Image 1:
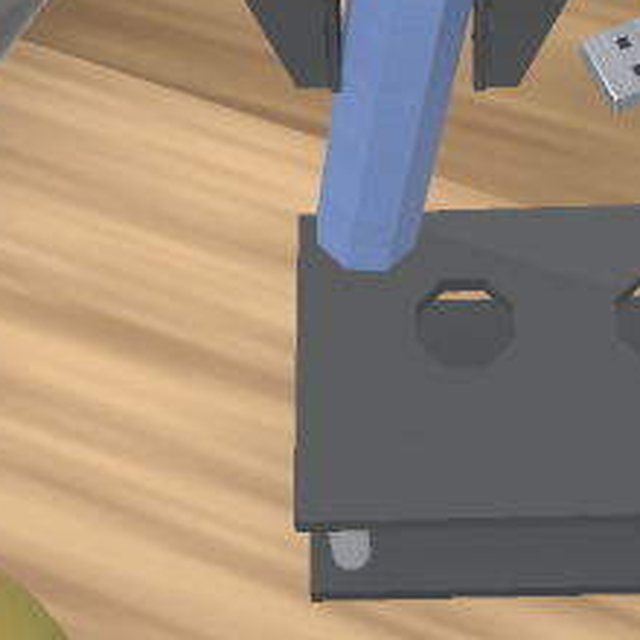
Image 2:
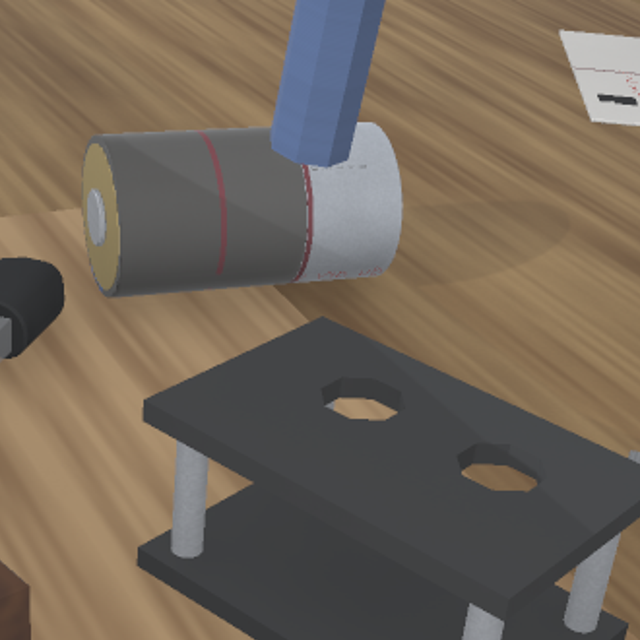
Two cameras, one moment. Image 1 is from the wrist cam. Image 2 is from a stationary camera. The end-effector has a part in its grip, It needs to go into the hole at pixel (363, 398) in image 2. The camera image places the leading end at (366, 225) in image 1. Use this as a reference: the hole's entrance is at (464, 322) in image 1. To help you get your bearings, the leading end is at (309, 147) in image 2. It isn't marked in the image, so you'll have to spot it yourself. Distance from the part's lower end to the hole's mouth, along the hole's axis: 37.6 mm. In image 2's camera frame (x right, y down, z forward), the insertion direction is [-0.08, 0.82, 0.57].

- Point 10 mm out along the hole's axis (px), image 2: (370, 339)

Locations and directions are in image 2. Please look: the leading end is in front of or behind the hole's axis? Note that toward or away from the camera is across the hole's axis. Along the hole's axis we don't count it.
Behind
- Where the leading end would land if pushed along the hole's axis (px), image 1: (381, 366)
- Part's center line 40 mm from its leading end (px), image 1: (403, 27)
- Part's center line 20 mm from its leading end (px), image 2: (338, 7)

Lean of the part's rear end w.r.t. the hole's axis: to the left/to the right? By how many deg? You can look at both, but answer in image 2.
Right, 6.1°

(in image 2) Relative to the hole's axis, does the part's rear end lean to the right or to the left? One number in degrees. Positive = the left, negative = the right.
-6.1

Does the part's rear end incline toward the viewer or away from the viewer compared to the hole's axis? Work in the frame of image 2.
Toward

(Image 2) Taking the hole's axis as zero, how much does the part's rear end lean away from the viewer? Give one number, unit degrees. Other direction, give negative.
-5.0
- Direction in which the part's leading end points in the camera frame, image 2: [-0.18, 0.75, 0.64]
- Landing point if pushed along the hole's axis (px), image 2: (285, 383)

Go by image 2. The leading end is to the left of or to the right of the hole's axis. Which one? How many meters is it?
Left, 0.0120 m

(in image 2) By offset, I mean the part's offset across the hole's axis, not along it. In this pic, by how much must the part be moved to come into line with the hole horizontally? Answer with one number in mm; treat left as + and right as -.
-12.0 mm

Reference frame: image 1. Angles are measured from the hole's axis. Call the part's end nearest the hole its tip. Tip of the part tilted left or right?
Left

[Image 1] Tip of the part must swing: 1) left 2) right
2
